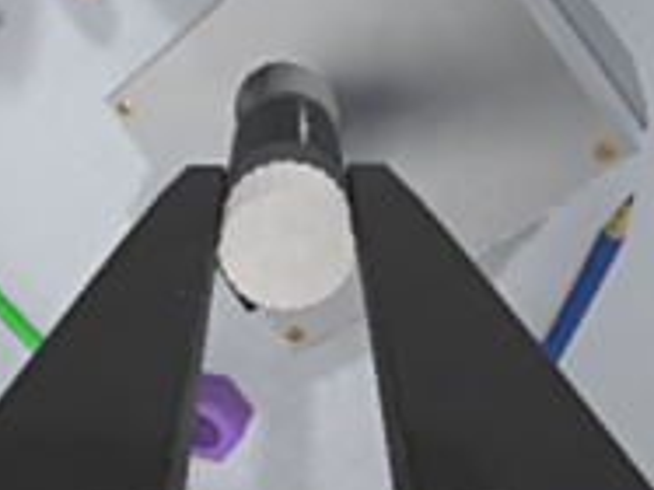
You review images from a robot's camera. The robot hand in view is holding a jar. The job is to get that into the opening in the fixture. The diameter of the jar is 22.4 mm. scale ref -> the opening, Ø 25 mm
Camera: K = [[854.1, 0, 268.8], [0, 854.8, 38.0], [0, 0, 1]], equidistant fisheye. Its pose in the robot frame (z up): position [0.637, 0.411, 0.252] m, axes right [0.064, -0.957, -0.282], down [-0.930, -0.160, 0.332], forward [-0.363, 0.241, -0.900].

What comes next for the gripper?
Swing the jar's back end 21.9 degrees left, pivoting on its leading end. Move the jar 2.1 mm left and 3.0 mm up in the image. Then push it straight in.

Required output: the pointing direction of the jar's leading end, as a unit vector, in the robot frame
[-0.14, 0.26, -0.96]

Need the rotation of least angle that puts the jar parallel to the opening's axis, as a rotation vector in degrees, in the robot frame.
[-22, -2, 3]

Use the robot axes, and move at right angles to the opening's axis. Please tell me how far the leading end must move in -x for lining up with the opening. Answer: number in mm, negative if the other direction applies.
-2.7

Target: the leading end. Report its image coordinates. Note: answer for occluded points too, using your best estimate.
(285, 138)

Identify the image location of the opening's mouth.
(285, 117)

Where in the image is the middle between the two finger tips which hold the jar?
(286, 178)

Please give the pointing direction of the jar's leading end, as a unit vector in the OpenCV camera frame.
[0.01, -0.23, 0.97]

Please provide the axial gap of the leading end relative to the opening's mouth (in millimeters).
5.3

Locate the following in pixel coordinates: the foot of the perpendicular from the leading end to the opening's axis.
(276, 124)

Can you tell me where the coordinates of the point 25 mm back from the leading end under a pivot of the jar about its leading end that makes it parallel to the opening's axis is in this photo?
(236, 179)

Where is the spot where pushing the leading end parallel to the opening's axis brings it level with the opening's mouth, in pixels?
(294, 131)
